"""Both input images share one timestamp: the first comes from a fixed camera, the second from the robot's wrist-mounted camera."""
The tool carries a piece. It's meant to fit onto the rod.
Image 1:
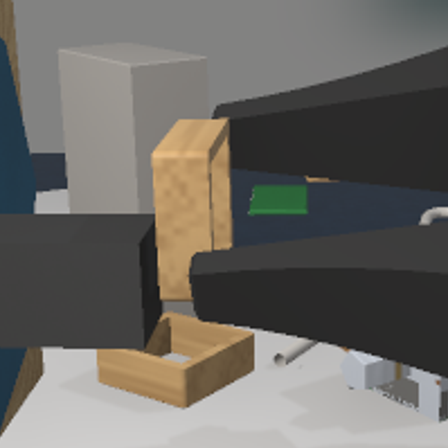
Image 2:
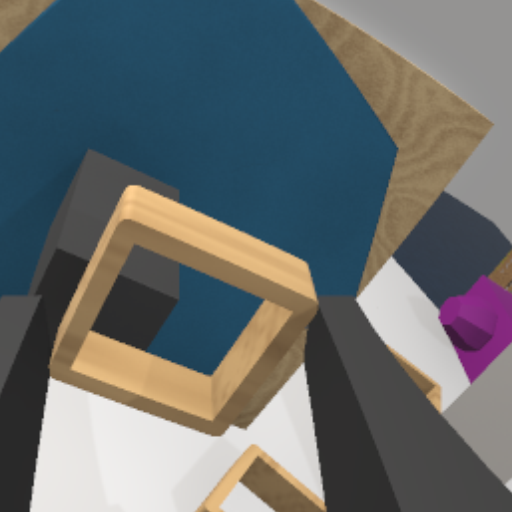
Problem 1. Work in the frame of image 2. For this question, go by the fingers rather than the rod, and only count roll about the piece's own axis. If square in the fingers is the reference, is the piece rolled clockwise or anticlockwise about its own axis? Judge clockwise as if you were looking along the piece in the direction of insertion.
clockwise
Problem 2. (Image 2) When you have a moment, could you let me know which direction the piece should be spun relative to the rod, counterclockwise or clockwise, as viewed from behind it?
Clockwise
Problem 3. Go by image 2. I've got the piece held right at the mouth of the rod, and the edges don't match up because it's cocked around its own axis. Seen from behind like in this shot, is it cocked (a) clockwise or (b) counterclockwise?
b
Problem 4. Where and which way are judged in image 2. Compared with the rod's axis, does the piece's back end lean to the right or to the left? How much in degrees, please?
left, 1 degree
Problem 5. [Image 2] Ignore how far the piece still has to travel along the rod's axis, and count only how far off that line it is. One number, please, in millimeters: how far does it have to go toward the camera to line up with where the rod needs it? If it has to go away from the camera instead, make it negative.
-9.1 mm
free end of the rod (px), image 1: (151, 279)
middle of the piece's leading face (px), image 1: (169, 206)
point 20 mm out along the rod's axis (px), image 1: (240, 280)
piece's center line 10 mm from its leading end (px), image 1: (213, 207)
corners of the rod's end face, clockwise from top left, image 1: (158, 213), (163, 311), (144, 349), (138, 243)
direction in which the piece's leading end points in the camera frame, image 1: [-0.99, -0.01, 0.15]
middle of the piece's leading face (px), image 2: (178, 299)
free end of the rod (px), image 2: (92, 321)
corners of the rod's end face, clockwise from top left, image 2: (56, 247), (179, 300), (123, 385), (12, 342)
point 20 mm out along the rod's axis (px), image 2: (79, 395)
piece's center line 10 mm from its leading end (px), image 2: (177, 334)
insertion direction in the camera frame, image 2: [0.00, -0.64, 0.77]
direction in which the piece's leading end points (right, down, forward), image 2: [0.02, -0.63, 0.78]
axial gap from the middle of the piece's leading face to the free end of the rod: 2.9 mm
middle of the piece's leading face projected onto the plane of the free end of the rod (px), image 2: (178, 290)
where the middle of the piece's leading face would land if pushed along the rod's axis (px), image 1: (157, 206)
